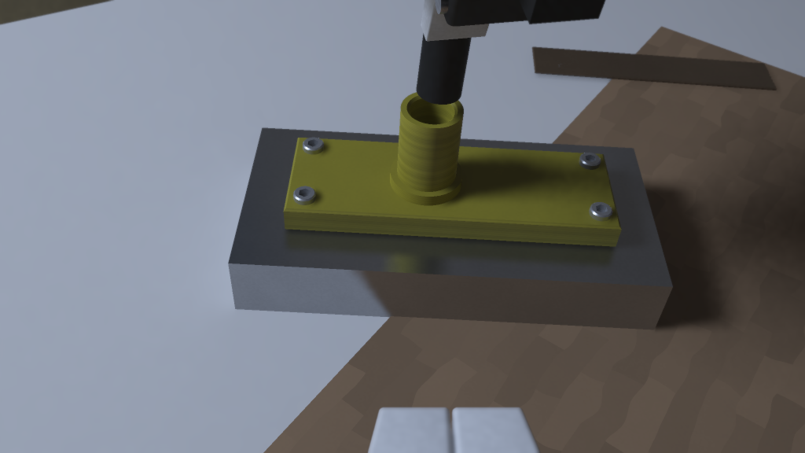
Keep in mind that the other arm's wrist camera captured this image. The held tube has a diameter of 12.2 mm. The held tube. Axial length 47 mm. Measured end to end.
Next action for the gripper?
Tilt the held tube's upper end 3° left, pivoting on its lower end. Shift the held tube 1.3 mm left and 2.9 mm farther from the camera. Then slide it straight in.
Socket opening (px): (432, 108)
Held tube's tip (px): (438, 91)
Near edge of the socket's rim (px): (430, 122)
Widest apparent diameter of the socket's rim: 46 px
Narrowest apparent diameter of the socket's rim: 27 px
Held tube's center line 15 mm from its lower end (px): (446, 41)
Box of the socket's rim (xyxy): [409, 95, 455, 122]
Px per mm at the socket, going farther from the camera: 2.2
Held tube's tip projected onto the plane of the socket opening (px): (436, 115)
